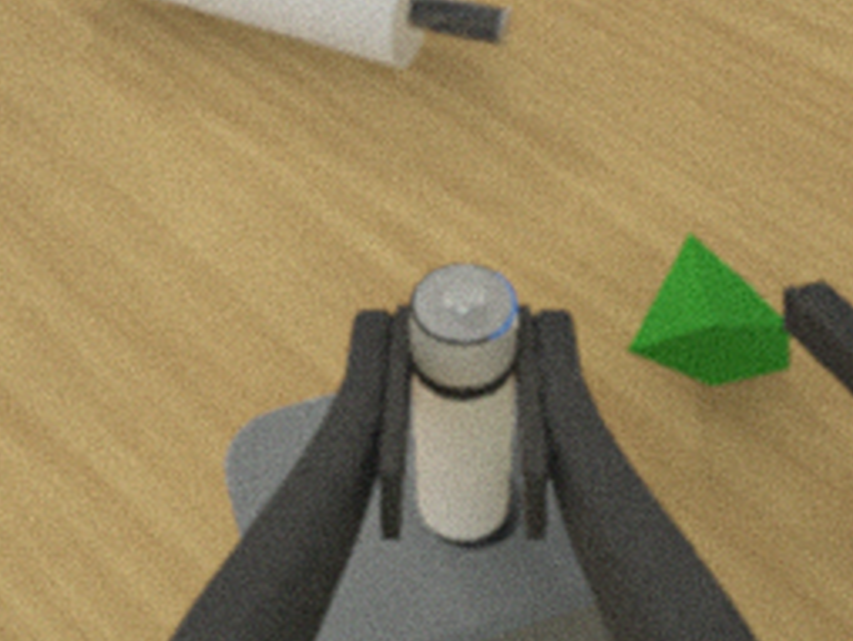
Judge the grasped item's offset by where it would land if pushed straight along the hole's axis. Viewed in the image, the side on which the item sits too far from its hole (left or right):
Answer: Left
